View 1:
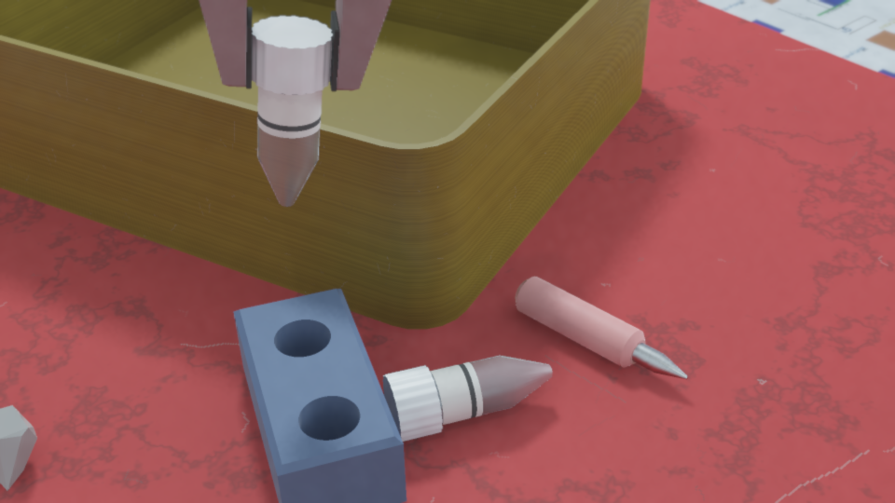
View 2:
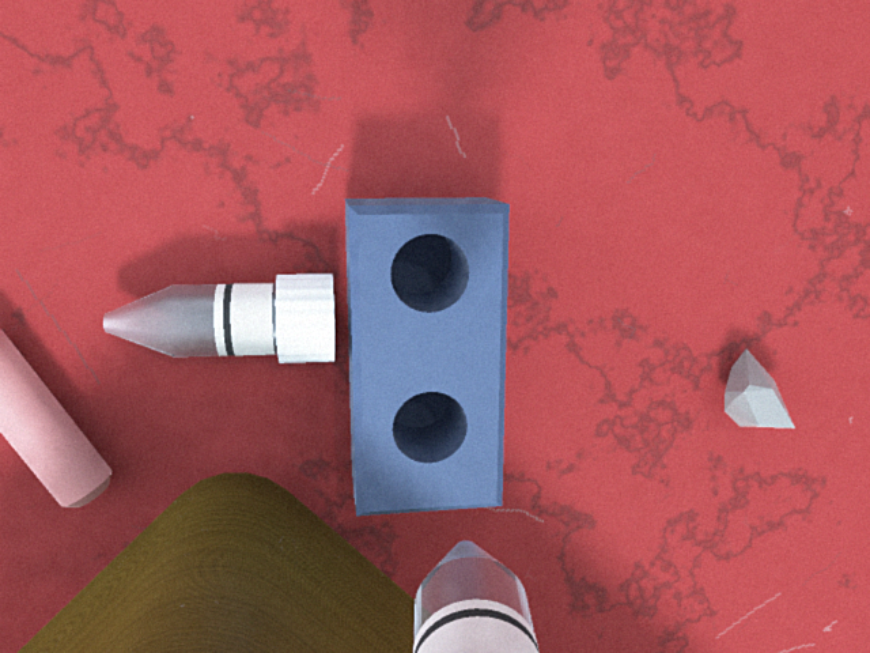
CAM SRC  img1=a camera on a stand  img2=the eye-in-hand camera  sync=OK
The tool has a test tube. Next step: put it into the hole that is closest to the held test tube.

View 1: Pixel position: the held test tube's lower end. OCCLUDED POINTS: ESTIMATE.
(286, 202)

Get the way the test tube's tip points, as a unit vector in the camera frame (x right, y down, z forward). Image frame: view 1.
[-0.11, 0.83, 0.55]

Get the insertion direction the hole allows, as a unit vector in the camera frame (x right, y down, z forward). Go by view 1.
[0.02, 0.80, 0.60]

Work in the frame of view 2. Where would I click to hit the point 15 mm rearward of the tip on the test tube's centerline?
(472, 618)

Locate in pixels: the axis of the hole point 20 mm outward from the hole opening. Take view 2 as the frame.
(447, 470)

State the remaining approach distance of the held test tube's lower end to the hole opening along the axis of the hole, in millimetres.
40.7 mm

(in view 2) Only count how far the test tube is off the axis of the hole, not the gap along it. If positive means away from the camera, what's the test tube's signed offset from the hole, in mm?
+2.6 mm

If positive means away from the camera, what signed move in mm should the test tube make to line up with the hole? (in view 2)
-2.6 mm

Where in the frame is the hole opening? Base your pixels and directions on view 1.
(302, 337)

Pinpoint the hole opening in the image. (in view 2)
(430, 427)

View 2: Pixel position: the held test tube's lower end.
(465, 551)

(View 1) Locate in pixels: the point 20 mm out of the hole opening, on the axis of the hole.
(294, 278)

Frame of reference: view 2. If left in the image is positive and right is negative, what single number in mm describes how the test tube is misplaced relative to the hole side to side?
+1.8 mm

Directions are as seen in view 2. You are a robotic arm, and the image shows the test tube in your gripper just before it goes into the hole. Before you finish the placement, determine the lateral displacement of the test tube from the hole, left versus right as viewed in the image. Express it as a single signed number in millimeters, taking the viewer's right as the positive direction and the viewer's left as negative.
-1.8 mm

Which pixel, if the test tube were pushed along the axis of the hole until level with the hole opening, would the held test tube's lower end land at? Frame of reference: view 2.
(426, 442)

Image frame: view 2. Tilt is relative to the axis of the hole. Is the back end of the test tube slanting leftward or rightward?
It slants leftward.

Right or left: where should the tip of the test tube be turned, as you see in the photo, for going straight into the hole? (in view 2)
left

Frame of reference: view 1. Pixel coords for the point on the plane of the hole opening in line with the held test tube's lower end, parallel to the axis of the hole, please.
(303, 330)

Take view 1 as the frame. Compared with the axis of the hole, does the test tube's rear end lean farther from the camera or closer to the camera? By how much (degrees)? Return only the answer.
2° farther

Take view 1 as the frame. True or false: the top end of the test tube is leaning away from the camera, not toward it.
True

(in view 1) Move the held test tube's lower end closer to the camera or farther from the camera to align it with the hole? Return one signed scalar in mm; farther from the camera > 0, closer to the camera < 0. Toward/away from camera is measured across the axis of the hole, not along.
-3.1

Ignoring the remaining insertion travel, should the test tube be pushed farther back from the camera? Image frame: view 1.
No.
